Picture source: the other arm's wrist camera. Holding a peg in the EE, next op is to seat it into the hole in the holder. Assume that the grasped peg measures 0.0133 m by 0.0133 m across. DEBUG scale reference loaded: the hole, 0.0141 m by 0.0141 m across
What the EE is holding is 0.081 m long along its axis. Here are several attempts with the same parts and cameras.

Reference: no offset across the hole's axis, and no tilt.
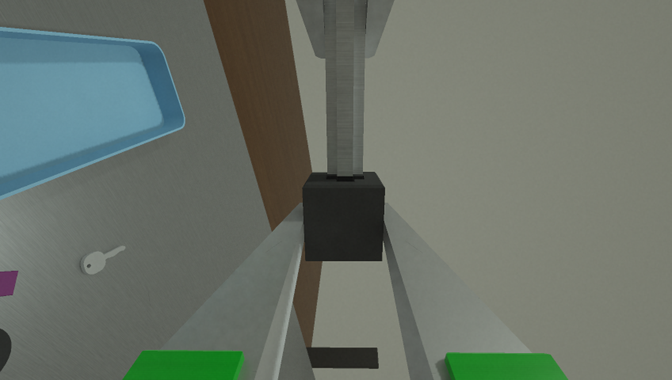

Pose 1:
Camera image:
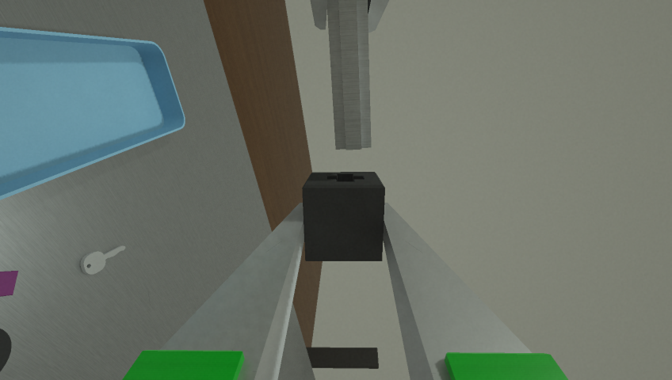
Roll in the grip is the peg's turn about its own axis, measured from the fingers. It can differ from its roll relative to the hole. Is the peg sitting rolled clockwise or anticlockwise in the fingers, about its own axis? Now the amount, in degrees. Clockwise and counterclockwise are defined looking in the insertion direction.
Clockwise, 9°
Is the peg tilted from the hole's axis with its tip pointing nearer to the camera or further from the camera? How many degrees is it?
0°
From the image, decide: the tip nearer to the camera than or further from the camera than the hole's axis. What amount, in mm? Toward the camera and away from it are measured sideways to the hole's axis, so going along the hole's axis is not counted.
Further, 1.8 mm
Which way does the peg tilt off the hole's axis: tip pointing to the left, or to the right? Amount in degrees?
Right, 3°
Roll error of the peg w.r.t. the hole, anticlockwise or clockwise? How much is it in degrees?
0°
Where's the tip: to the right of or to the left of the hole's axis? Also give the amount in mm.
Right, 3.1 mm
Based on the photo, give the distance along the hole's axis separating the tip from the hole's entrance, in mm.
11.1 mm
